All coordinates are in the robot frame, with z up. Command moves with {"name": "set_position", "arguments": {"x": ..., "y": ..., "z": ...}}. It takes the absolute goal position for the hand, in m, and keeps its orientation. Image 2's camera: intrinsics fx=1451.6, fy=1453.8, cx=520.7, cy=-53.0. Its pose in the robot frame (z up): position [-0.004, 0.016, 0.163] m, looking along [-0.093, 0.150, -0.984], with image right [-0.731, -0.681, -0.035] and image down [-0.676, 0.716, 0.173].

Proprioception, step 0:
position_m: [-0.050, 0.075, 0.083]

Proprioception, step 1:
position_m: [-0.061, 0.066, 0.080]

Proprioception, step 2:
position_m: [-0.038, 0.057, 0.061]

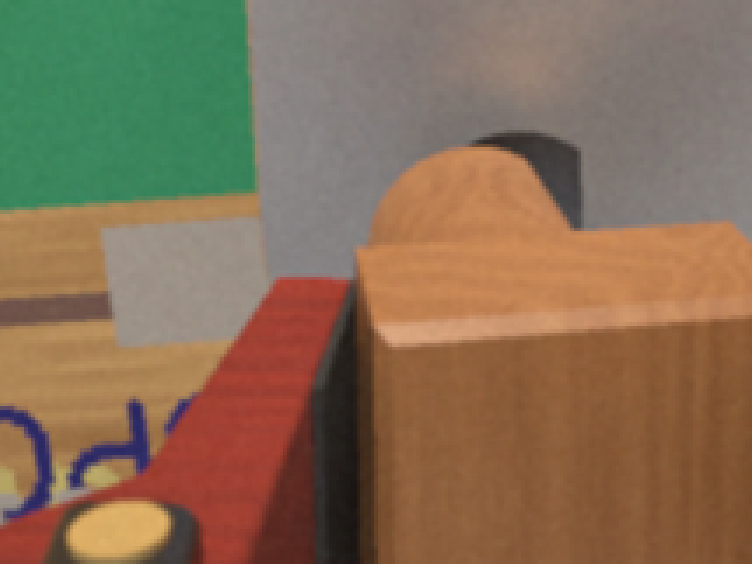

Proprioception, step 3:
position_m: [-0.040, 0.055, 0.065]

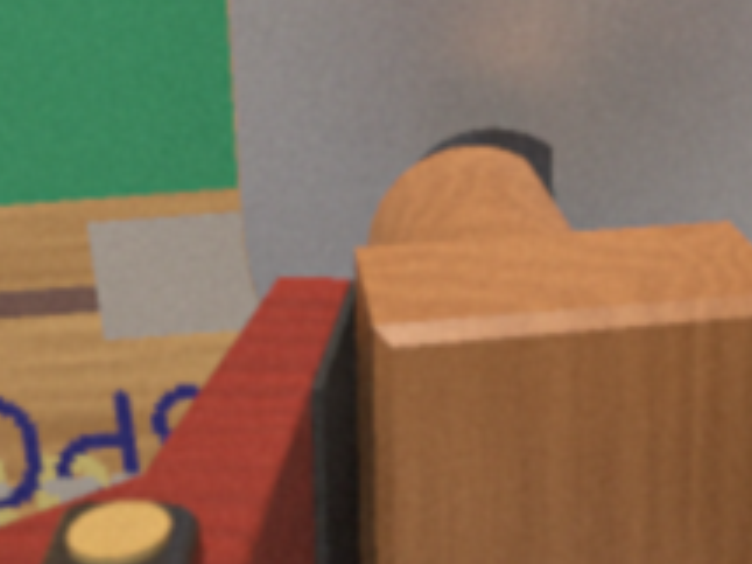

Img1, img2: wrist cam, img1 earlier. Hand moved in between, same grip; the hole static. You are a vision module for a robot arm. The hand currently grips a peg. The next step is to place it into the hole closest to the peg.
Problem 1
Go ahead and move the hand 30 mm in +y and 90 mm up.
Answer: {"name": "set_position", "arguments": {"x": -0.040, "y": 0.085, "z": 0.155}}

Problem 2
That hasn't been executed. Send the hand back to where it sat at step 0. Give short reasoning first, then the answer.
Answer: Now at [-0.040, 0.055, 0.065]
Move by [-0.010, 0.020, 0.018]
x: -0.040 - 0.010 = -0.050
y: 0.055 + 0.020 = 0.075
z: 0.065 + 0.018 = 0.083
Answer: {"name": "set_position", "arguments": {"x": -0.050, "y": 0.075, "z": 0.083}}
